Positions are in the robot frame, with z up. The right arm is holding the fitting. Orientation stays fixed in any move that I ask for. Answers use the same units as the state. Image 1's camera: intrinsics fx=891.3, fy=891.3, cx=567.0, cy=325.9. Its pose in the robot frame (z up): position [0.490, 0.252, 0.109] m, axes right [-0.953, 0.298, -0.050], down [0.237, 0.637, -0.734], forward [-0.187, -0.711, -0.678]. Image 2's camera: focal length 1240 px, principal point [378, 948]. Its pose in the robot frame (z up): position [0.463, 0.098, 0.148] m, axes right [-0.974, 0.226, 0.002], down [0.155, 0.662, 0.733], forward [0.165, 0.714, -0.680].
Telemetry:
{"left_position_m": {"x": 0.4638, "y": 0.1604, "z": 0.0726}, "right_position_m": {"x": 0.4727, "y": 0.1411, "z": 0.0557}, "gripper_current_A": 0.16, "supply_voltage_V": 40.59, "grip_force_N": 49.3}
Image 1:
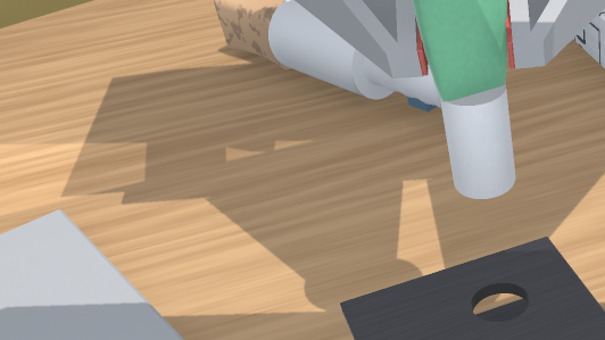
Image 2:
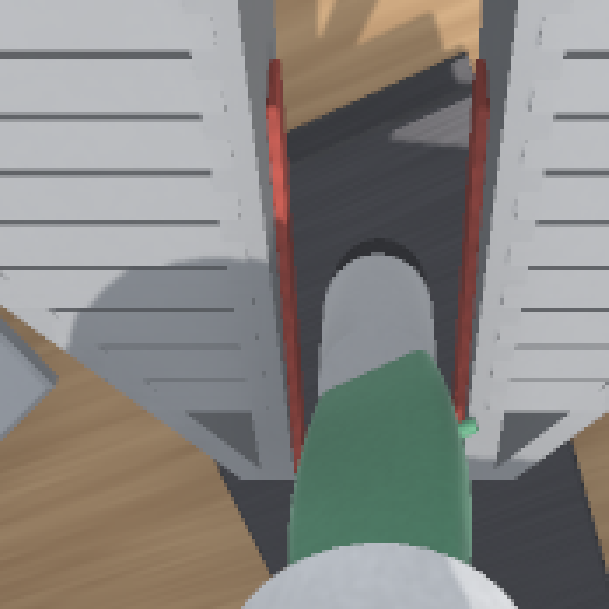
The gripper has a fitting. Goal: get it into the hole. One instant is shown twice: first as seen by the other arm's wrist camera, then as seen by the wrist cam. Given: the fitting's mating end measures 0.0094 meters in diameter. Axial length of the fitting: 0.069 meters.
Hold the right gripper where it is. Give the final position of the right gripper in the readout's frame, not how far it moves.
{"x": 0.4727, "y": 0.1411, "z": 0.0557}
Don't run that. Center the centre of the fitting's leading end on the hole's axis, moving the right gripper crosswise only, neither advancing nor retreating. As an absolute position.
{"x": 0.4737, "y": 0.1462, "z": 0.0557}
